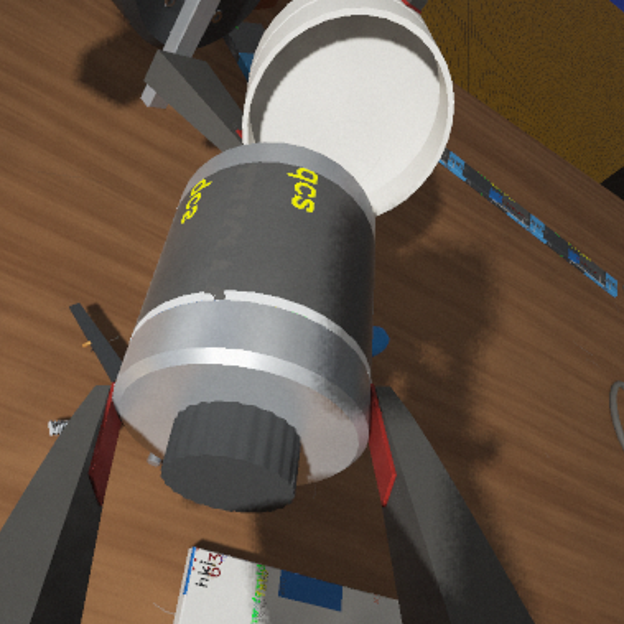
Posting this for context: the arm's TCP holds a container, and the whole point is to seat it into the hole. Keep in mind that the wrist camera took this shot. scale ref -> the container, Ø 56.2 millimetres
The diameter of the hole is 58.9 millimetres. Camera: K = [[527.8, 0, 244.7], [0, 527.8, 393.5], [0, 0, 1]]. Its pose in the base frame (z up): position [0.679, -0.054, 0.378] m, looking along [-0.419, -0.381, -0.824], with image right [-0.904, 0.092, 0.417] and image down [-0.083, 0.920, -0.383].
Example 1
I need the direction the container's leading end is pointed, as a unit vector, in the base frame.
[-0.30, -0.95, -0.06]
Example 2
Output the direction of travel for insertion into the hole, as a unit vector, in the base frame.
[-0.27, -0.94, -0.22]
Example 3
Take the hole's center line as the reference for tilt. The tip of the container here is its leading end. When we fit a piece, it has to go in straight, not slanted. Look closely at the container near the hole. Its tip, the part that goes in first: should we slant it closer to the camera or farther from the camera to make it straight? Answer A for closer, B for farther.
B
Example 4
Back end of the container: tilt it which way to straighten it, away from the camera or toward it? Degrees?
Toward the camera, 7°
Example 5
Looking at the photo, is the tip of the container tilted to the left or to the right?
To the right.
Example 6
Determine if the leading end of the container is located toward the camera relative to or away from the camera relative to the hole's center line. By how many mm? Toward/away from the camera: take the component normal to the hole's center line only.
Away, 13.2 mm
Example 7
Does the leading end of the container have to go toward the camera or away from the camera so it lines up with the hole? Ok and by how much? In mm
Toward, 13.2 mm
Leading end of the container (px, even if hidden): (275, 230)
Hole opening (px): (345, 131)
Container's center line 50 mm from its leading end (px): (249, 369)
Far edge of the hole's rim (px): (344, 219)
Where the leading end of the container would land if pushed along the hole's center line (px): (278, 180)
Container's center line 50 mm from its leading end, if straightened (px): (270, 353)
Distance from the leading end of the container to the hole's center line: 25.0 mm
